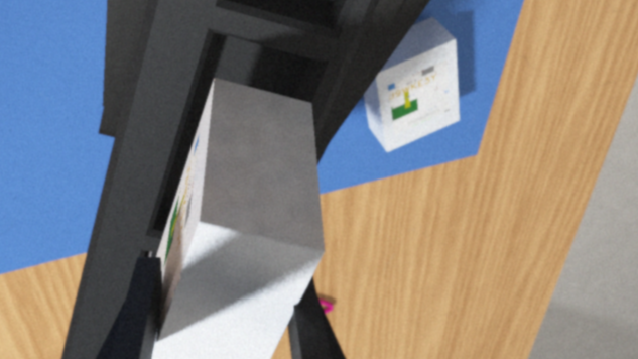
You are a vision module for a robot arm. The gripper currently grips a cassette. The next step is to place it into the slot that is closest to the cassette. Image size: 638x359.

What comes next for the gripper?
It's lined up and straight, so push it straight in.
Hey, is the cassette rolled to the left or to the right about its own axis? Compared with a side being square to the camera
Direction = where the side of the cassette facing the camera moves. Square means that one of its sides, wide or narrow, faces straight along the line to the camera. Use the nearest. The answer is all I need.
right
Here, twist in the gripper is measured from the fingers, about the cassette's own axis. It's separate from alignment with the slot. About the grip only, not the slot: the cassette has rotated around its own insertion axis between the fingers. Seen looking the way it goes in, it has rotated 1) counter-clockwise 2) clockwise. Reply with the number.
2
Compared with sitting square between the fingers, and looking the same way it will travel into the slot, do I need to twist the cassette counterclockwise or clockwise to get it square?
counterclockwise
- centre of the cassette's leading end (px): (225, 190)
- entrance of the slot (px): (229, 156)
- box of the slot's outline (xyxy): [151, 35, 320, 253]
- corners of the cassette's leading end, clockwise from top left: (214, 76), (311, 102), (234, 283), (153, 265)
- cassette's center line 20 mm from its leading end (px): (221, 260)
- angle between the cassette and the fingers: 17°
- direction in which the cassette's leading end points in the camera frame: [0.03, -0.58, 0.81]
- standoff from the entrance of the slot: 10.6 mm
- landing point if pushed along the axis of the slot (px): (227, 159)
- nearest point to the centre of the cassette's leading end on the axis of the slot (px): (227, 187)
